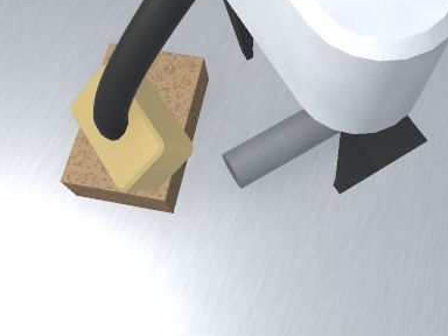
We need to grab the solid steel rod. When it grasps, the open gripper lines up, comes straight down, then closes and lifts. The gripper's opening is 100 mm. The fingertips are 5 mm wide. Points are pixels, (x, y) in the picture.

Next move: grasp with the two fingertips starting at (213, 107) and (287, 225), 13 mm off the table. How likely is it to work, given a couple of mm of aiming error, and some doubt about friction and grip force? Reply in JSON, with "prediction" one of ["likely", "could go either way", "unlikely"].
{"prediction": "could go either way"}
